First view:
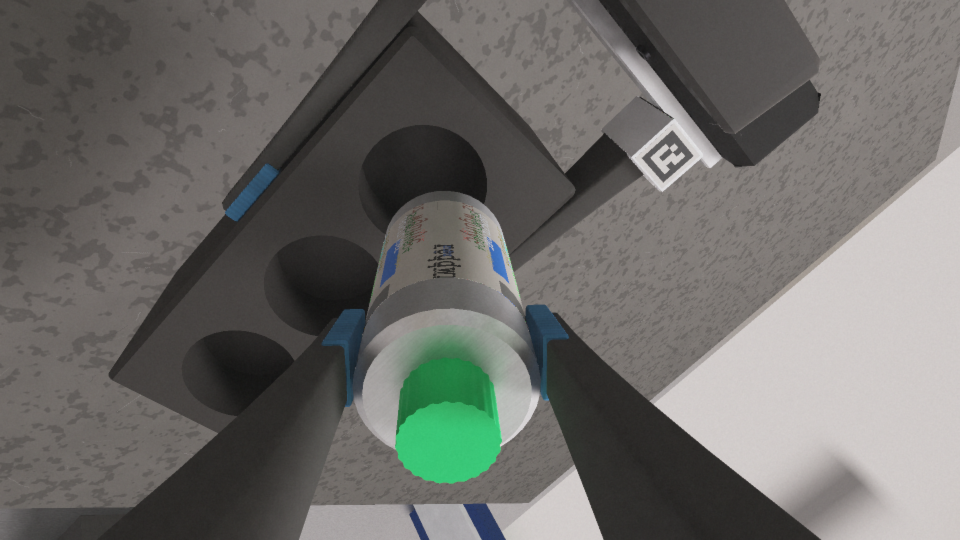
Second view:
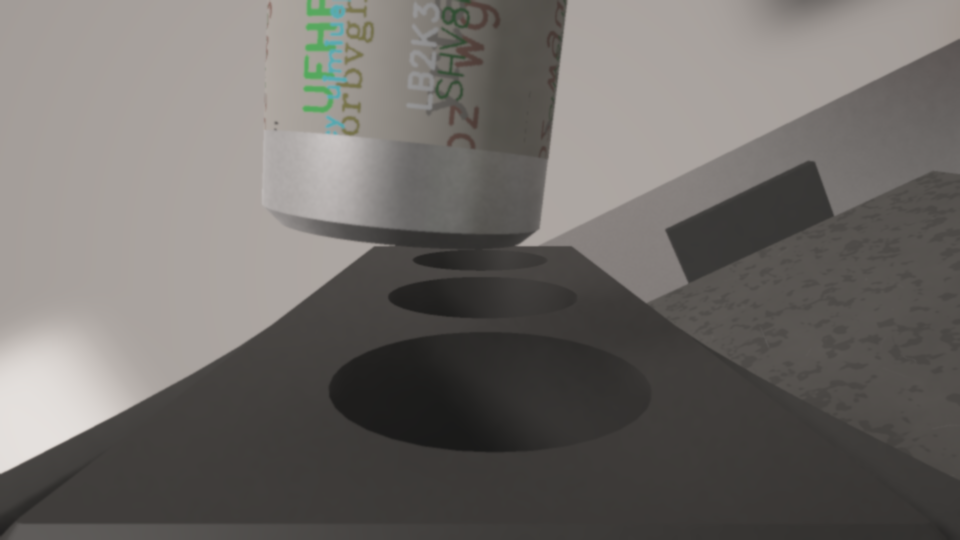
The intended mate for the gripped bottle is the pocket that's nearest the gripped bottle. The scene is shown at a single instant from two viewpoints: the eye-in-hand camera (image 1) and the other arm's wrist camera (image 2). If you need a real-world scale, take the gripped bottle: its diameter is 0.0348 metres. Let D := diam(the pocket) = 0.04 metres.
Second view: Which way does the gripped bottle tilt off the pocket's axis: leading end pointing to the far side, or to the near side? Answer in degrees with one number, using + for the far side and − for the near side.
+1
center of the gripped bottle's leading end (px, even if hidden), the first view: (444, 245)
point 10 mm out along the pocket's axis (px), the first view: (425, 201)
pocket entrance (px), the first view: (423, 188)
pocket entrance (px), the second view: (488, 375)
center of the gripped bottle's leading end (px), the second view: (404, 228)
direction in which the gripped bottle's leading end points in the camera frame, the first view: [-0.05, -0.43, 0.90]
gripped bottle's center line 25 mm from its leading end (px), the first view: (445, 284)
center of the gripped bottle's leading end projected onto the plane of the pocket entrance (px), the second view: (407, 364)
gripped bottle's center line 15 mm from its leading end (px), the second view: (413, 109)
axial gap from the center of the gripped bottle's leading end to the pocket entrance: 18.5 mm

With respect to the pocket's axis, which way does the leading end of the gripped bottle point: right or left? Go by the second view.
left

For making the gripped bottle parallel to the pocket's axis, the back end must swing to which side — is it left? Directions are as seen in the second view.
yes
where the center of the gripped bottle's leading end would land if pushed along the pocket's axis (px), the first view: (440, 219)

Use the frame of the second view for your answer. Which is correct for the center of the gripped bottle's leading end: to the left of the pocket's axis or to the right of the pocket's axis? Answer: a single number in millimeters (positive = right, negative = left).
-10.8
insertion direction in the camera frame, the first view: [-0.12, -0.50, 0.86]
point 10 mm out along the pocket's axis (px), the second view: (489, 299)

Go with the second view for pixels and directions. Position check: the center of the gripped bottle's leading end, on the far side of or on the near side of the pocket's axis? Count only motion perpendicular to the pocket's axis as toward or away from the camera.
far side

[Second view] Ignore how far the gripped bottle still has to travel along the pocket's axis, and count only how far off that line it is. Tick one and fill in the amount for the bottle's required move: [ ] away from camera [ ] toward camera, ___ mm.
Toward camera, 4.7 mm
